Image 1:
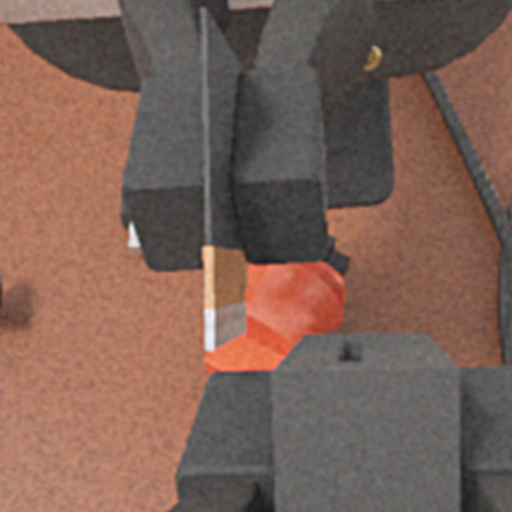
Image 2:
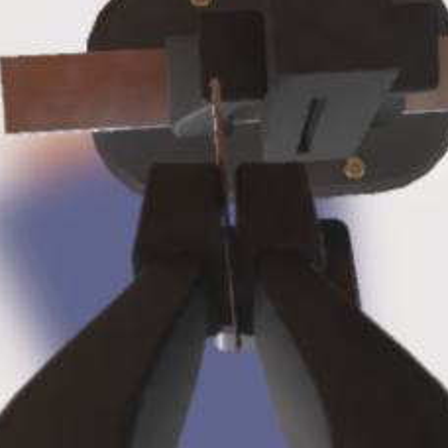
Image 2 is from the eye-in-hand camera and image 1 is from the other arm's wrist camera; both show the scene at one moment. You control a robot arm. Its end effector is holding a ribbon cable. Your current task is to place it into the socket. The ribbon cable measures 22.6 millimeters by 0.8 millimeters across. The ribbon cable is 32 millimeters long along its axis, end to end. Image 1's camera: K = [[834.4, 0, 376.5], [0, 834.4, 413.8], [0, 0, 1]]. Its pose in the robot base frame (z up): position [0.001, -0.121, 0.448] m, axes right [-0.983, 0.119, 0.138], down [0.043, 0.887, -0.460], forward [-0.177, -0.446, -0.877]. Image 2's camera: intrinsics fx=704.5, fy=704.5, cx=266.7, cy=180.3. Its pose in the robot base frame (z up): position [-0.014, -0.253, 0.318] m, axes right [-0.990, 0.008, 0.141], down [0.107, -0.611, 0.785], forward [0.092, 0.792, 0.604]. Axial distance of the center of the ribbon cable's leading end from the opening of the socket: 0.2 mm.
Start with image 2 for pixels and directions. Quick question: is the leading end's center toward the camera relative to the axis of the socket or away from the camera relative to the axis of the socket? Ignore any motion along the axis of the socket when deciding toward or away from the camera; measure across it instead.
Toward
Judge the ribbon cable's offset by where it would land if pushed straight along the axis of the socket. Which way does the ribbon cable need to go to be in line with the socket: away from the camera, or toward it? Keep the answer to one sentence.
It needs to go away from the camera.
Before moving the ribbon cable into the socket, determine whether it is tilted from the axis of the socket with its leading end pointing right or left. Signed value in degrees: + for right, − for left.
-2
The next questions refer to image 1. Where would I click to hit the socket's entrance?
[351, 348]
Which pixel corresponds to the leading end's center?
[228, 340]
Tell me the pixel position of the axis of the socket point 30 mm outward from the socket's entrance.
[346, 32]
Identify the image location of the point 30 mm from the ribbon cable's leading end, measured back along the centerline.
[224, 56]
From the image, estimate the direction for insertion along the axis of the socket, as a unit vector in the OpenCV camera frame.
[0.01, 0.98, 0.17]
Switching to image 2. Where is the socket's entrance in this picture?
[310, 129]
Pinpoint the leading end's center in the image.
[216, 113]
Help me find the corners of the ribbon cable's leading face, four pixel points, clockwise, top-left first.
[211, 79], [218, 79], [220, 139], [215, 140]
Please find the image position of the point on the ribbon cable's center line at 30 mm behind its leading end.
[237, 338]
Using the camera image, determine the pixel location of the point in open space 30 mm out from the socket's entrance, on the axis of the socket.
[331, 333]
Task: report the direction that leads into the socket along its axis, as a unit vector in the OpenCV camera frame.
[-0.08, -0.96, 0.27]
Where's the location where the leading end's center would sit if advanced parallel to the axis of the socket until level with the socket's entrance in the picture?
[216, 111]
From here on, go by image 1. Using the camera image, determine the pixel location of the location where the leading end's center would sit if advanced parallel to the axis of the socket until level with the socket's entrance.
[228, 342]
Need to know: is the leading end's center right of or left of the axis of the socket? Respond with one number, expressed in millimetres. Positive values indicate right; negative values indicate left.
-13.0
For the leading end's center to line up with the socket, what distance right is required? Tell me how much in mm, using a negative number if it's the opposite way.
13.0
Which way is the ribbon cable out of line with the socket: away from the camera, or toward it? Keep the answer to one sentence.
It is out of line away from the camera.
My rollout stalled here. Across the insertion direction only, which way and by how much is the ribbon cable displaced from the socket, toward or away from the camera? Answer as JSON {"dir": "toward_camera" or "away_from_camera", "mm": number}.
{"dir": "away_from_camera", "mm": 10.6}
